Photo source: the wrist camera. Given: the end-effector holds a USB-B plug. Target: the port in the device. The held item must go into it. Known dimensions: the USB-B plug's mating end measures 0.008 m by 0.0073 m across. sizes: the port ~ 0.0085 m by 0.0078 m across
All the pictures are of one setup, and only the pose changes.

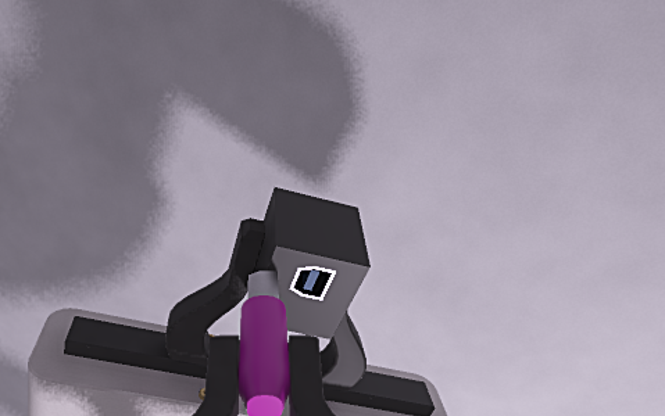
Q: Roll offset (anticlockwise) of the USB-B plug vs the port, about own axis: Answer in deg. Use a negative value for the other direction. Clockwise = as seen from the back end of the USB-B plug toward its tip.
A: +16
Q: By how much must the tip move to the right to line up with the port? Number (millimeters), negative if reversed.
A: +12.3
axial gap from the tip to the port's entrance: 0.4 mm

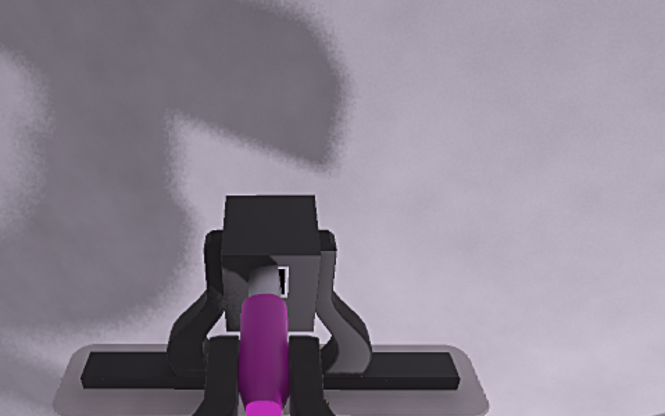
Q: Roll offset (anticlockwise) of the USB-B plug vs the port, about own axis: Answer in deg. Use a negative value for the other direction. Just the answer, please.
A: +6
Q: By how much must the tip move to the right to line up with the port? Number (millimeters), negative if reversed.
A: +1.1
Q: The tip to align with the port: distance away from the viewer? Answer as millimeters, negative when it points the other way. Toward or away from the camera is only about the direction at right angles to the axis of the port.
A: +1.6
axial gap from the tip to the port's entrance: 0.2 mm

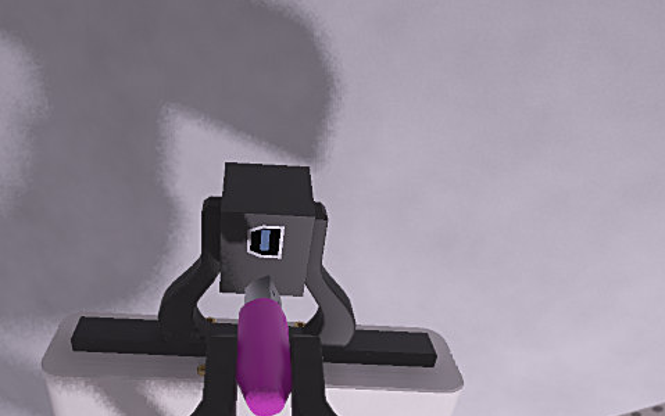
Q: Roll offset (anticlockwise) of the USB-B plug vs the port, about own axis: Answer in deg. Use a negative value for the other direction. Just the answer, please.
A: +27
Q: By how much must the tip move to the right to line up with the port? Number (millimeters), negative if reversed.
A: +0.8
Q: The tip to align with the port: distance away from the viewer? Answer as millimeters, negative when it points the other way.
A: -5.6
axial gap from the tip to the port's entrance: 13.9 mm

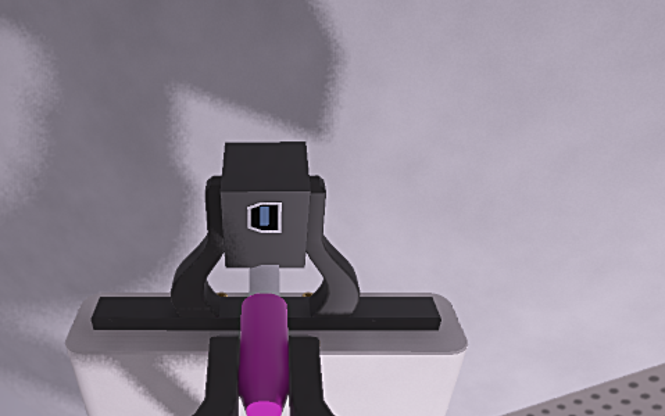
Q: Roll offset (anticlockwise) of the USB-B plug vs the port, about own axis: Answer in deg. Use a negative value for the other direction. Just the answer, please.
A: 0
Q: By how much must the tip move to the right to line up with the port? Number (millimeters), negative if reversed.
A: 0.0
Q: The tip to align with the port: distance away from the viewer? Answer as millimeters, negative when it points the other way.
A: 0.0
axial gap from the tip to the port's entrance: 25.0 mm

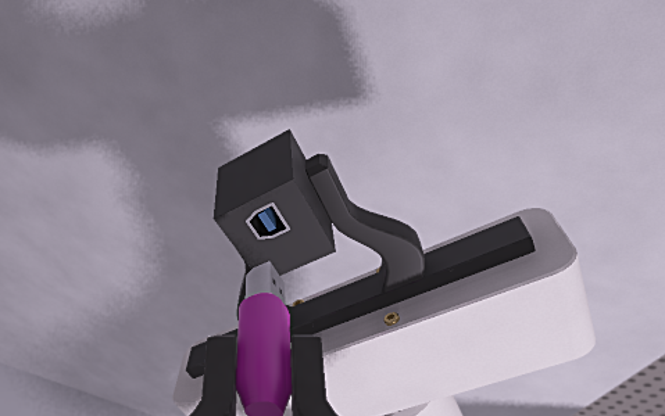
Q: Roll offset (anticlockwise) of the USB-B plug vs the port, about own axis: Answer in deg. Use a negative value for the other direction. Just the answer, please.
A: -1
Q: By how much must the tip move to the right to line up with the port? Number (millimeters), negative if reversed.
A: +0.8
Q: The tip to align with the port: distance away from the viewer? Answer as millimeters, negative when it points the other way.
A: -1.4
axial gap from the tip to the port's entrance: 20.4 mm

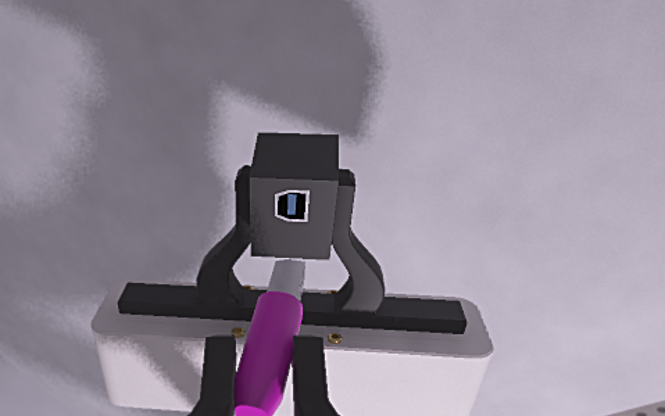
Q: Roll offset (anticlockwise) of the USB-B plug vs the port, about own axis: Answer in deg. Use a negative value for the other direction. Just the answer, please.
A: 0
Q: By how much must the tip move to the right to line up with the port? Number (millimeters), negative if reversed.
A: -1.1
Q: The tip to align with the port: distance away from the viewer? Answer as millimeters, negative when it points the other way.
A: +0.6
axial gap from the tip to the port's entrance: 29.3 mm

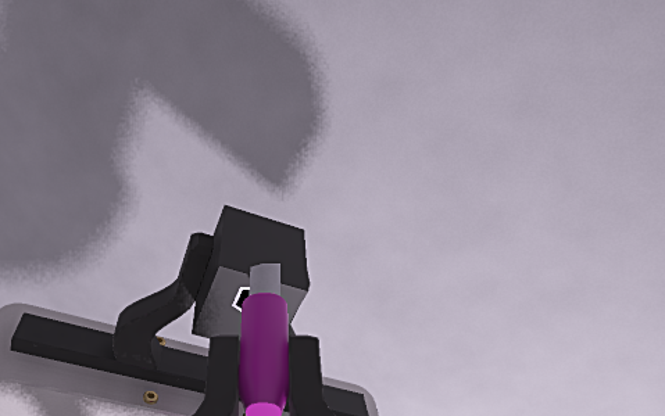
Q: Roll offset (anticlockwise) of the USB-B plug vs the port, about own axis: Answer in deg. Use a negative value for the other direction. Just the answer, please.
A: +21
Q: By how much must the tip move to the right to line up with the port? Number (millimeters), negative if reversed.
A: -3.1
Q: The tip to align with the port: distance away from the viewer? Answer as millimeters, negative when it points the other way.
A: +9.9
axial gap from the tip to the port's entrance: 0.9 mm
